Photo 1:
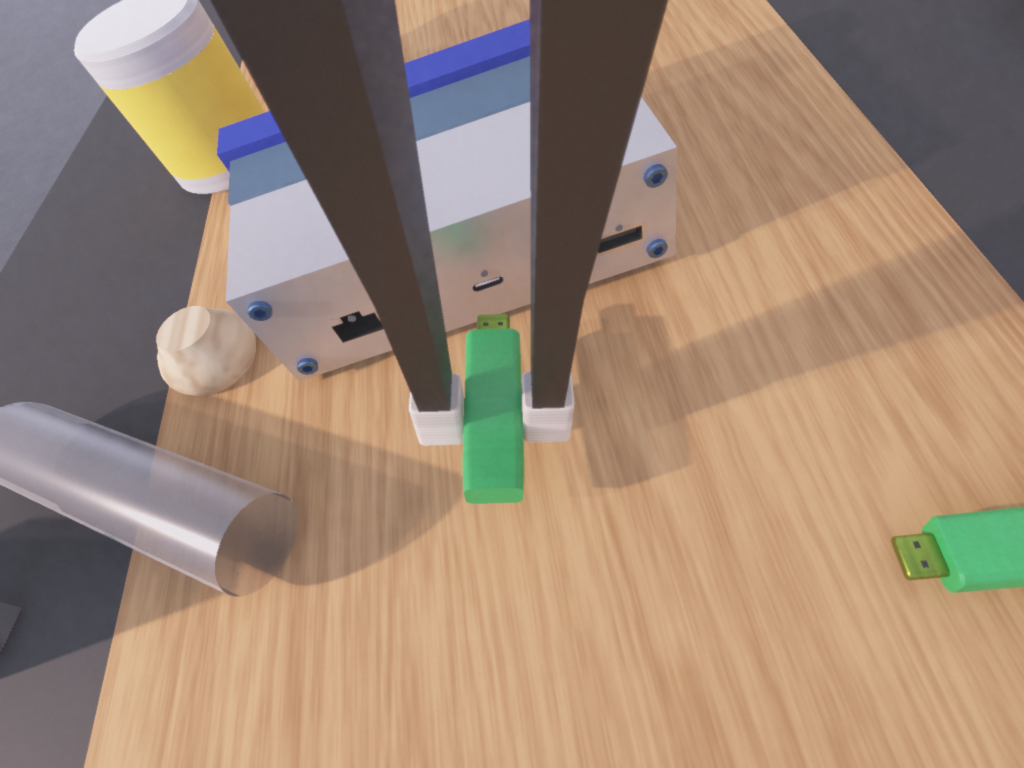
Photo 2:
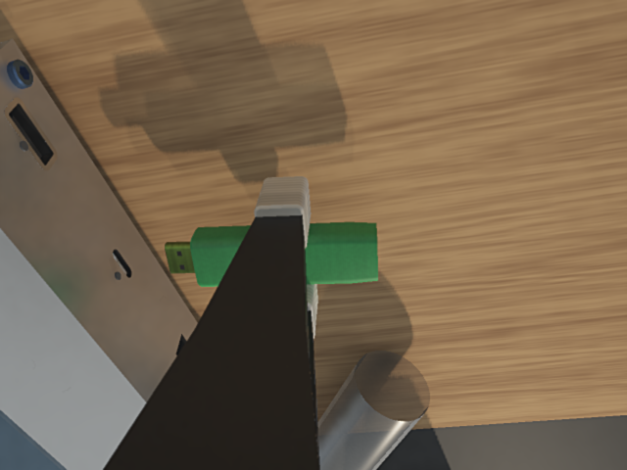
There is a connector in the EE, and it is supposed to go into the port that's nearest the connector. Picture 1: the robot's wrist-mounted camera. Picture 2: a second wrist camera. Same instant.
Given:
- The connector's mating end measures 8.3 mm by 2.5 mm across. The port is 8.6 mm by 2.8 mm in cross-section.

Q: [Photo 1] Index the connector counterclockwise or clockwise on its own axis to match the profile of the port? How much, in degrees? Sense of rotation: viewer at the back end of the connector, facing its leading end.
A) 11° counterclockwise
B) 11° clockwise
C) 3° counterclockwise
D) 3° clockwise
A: A

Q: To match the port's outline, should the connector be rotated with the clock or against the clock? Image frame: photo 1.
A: against

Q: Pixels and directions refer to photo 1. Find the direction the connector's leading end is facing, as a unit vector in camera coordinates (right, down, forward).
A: [-0.02, -0.83, 0.55]

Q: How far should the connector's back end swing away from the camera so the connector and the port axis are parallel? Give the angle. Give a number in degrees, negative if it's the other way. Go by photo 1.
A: -1

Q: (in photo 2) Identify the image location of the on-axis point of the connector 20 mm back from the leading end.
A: x=252, y=255

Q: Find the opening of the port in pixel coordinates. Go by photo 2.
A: x=122, y=263

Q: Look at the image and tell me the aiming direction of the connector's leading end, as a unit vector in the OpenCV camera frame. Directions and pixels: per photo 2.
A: [-0.99, 0.03, 0.10]

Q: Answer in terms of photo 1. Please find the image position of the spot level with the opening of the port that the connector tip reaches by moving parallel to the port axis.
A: x=483, y=285

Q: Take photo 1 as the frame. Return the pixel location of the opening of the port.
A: x=488, y=284

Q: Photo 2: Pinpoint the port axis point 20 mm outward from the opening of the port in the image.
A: x=198, y=247

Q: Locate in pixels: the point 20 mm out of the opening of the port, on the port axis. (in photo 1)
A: x=505, y=340

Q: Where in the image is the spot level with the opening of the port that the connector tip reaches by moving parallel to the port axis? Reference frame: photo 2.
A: x=124, y=267

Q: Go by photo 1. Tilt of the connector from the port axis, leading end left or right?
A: Right

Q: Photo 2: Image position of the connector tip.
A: x=168, y=258

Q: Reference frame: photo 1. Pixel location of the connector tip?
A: x=493, y=316
